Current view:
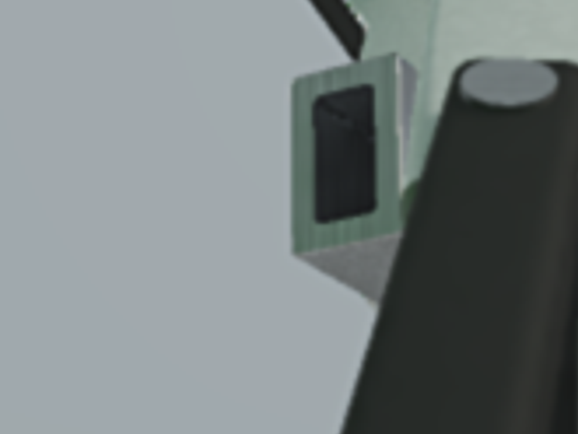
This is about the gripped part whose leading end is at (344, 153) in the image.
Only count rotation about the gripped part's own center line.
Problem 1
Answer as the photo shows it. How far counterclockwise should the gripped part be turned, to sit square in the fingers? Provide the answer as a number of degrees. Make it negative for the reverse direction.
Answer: -8

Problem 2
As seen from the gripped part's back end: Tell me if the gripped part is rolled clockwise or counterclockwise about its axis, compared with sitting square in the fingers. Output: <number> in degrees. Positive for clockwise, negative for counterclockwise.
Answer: 8

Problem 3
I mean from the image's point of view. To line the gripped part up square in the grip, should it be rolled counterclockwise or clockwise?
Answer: Clockwise
